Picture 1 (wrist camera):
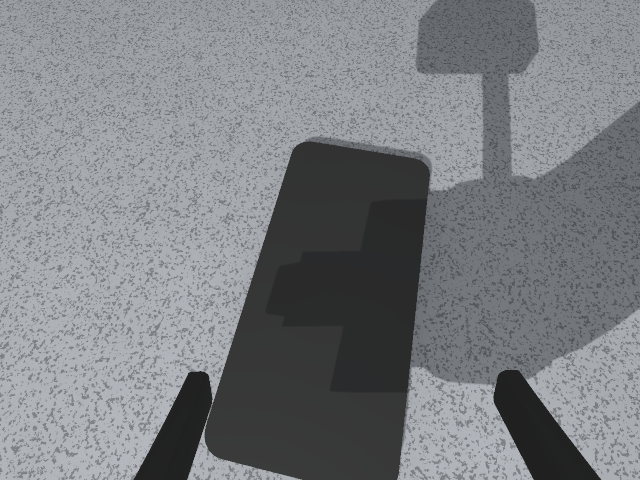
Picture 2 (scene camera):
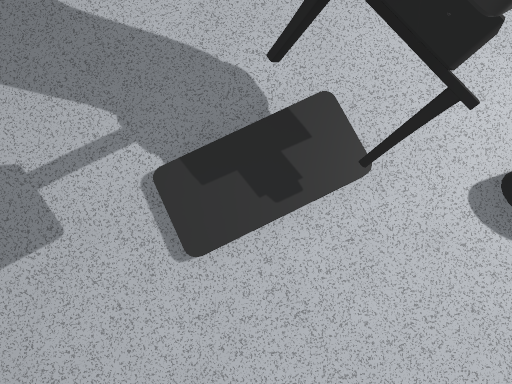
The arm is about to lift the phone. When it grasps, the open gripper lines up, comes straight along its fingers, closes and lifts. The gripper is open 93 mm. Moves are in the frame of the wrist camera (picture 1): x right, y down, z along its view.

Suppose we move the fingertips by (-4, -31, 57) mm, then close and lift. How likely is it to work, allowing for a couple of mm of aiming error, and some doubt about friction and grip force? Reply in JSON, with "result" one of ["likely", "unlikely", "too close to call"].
{"result": "too close to call"}

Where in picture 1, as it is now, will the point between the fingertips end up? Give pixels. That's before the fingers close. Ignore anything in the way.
(334, 275)
